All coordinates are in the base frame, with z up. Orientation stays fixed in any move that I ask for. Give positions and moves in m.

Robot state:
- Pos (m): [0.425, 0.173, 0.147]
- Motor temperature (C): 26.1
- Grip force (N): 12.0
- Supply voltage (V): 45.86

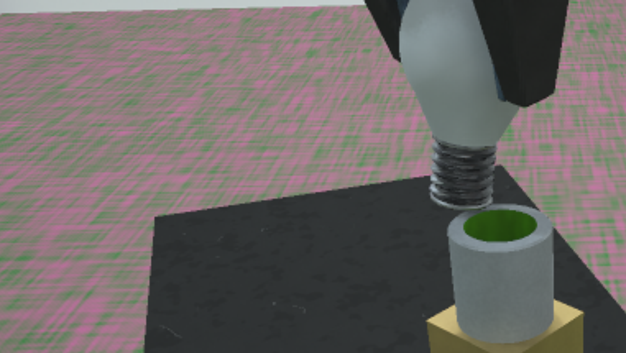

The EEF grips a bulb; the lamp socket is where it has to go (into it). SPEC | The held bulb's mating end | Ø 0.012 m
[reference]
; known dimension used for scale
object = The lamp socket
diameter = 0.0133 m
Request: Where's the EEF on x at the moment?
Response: 0.425
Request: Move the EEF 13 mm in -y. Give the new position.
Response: [0.425, 0.160, 0.147]
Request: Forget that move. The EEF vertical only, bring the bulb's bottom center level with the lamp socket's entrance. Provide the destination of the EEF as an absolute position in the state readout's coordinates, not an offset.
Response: [0.425, 0.173, 0.146]
